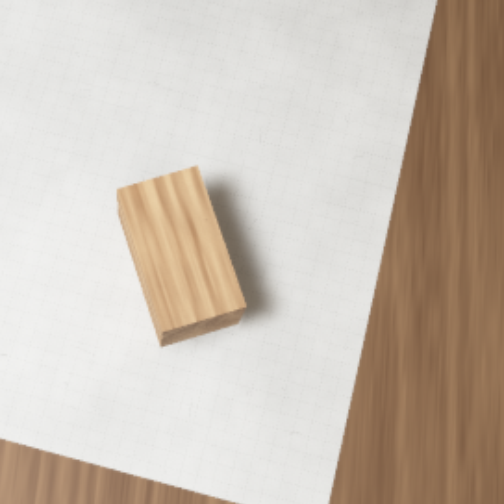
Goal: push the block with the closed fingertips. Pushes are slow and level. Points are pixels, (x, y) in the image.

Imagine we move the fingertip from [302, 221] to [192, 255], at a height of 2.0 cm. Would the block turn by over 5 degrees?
No.
